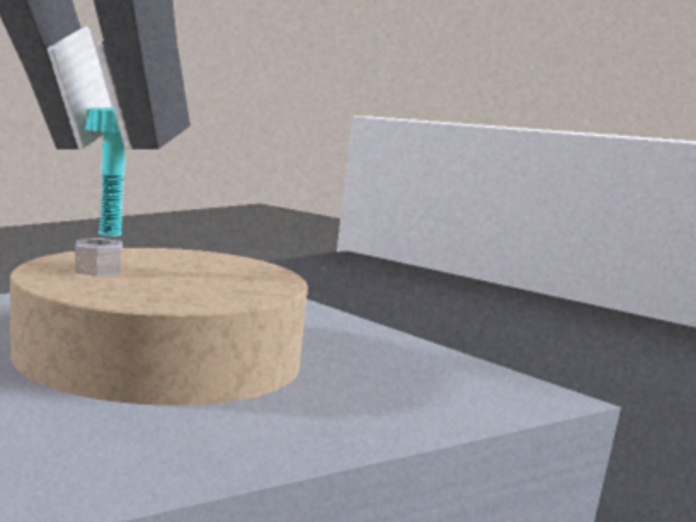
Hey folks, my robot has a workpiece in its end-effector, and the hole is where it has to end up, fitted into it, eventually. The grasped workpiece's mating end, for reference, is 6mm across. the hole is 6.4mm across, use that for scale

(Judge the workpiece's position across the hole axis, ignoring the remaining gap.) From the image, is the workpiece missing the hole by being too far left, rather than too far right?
No

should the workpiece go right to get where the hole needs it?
no

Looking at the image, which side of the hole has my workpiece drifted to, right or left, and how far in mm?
Right, 2.9 mm
